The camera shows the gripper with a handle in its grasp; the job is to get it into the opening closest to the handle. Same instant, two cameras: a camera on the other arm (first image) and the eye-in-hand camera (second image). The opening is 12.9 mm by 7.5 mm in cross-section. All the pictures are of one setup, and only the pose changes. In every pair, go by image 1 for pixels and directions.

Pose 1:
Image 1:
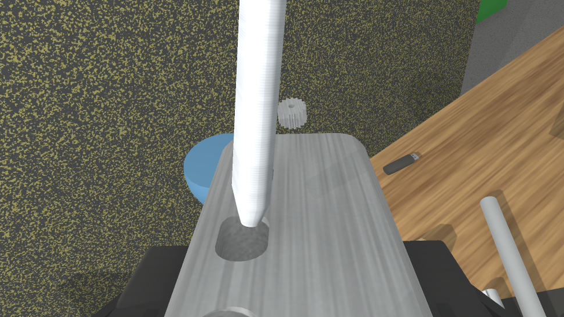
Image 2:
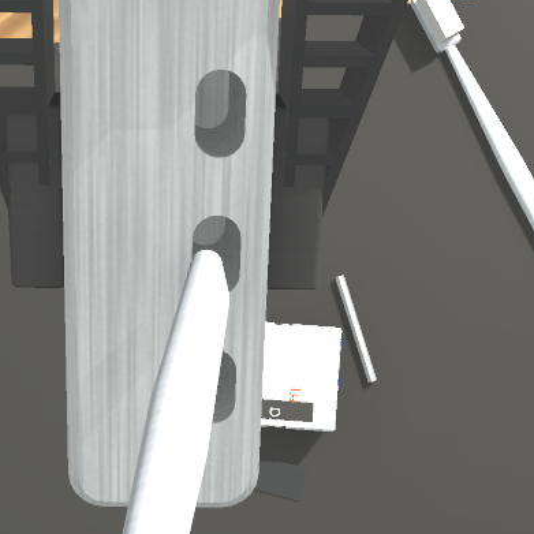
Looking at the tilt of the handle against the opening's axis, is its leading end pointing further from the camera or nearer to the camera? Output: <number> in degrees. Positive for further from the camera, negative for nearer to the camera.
-0.3
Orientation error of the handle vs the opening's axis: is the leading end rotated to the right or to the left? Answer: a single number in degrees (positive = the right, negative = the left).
-6.5

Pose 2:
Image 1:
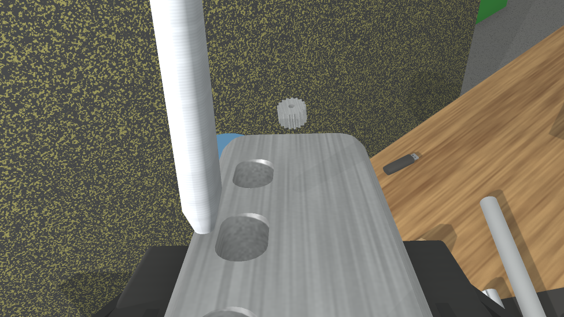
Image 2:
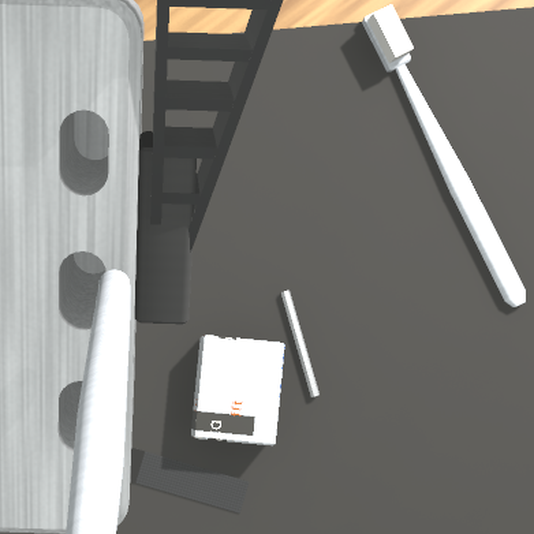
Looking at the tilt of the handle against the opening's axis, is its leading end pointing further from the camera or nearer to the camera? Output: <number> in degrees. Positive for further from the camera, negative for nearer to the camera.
1.2
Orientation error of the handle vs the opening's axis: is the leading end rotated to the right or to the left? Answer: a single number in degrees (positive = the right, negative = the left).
0.5

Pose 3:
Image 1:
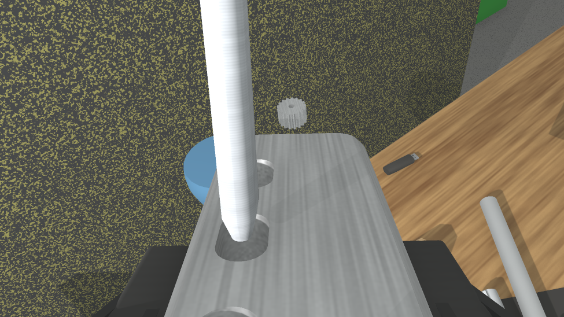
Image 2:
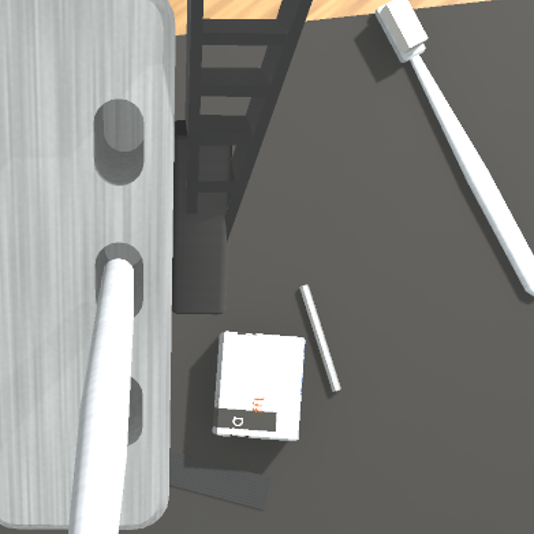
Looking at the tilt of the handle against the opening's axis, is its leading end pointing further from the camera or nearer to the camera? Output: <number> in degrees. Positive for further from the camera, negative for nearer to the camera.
0.0
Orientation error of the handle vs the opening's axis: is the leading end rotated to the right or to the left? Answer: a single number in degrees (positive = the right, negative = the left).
0.0
